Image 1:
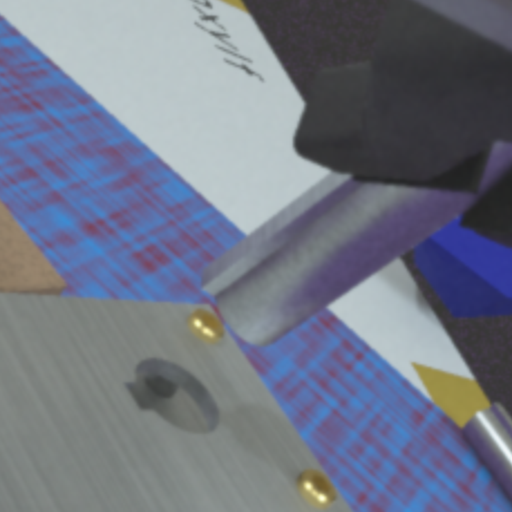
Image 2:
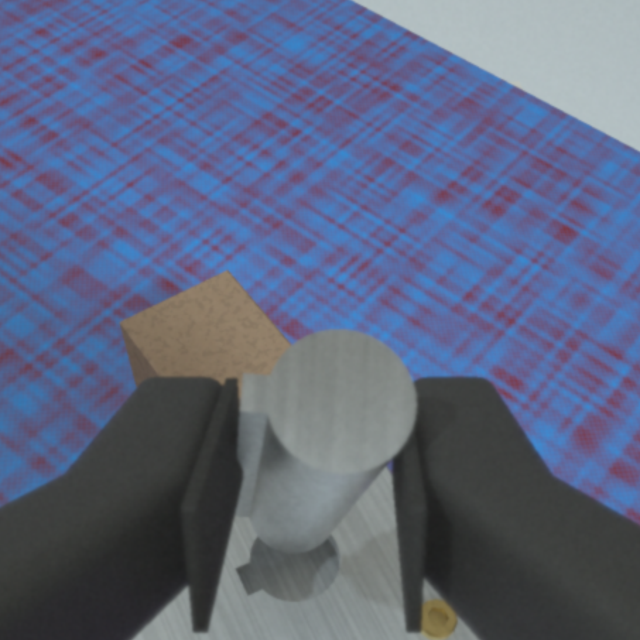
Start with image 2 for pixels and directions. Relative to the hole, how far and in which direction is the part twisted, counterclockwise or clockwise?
It's twisted 27° clockwise.

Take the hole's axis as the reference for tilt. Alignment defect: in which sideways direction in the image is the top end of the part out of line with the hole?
Right

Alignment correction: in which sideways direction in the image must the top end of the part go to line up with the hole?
Left

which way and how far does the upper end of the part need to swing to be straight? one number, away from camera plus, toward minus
+16°
